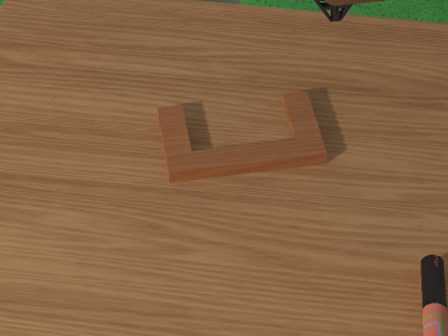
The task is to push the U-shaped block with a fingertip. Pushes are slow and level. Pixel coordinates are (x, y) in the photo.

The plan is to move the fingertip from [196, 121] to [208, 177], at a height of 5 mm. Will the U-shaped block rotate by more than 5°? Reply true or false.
true
